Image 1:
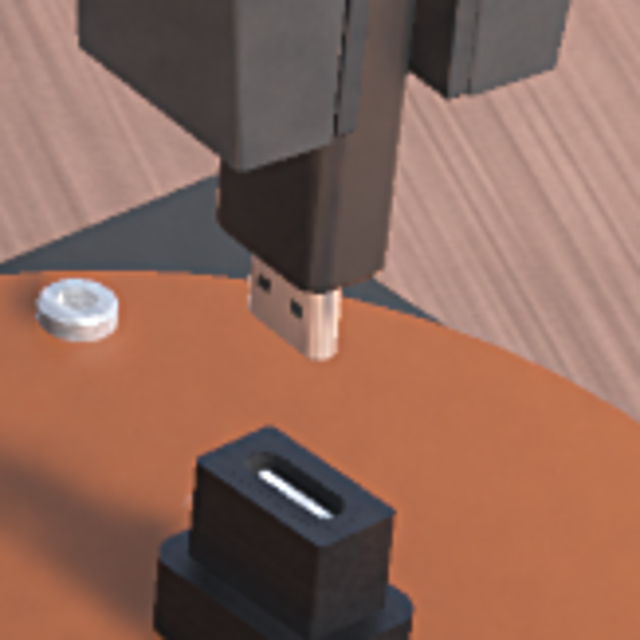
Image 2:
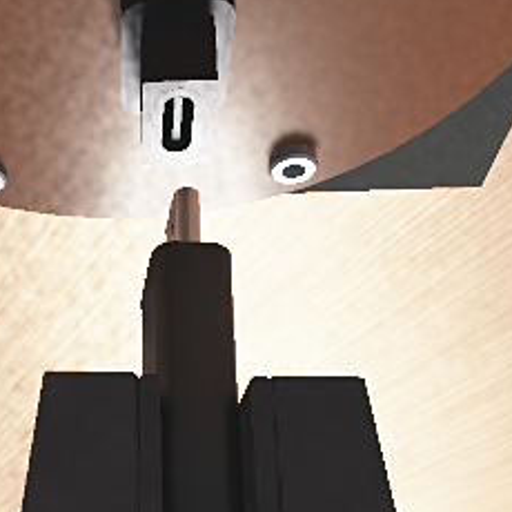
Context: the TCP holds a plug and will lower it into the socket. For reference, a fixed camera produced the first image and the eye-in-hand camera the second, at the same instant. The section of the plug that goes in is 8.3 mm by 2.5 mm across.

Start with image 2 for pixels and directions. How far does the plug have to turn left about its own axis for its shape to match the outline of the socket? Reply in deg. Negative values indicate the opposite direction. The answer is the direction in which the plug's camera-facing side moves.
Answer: 5
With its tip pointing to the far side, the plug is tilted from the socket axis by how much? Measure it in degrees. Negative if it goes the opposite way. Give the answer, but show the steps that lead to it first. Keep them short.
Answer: If it were straight, the plug would be seen about 56° from end-on
It's seen about 56° from end-on
Its rear end leans 56 - 56 = 0°
=> 0
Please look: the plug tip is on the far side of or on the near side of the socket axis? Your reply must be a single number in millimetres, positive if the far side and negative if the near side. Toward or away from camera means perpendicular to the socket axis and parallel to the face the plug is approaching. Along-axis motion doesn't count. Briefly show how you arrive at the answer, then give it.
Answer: Image 2: tip at (181, 210), socket at (177, 124)
Image 1: tip at (290, 332), socket at (295, 485)
Let g be the gap along the axis, d the offset away from image 2's camera, and s the offset to the right in image 2
s ≈ 0.1 mm
In image 2 it looks 8.0 mm out along the axis: 0.79 g + 0.61 d = 8.0
In image 1 it looks 10.3 mm out along the axis: 0.82 g - 0.37 d + 0.43 s = 10.3
Solving: g = 11.6 mm, d = -1.9 mm
=> -1.9
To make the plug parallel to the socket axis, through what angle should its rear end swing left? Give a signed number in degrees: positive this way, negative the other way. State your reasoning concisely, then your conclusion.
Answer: Tip at (181, 210)
30 mm back along its center line: (191, 503)
If it were straight, that would be at (191, 503)
The difference has a component of 0.0 px right
At about 11.56 px/mm, that's 0.0 / 11.56 = 0.0 mm
Its rear end leans asin(0.0 / 30) = 0° that way
=> 0
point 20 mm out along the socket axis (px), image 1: (321, 241)
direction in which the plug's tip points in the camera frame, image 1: [-0.07, 0.82, 0.57]
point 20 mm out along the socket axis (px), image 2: (183, 297)
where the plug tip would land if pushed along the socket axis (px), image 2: (178, 112)
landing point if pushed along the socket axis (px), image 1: (276, 471)
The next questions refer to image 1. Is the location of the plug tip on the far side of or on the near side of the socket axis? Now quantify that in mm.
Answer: 1.4 mm to the far side
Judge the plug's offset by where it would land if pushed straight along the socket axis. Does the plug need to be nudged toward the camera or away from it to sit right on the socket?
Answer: Toward it
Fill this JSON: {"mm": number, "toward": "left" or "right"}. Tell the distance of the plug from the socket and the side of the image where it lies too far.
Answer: {"mm": 1.4, "toward": "left"}
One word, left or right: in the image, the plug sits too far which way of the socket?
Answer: left
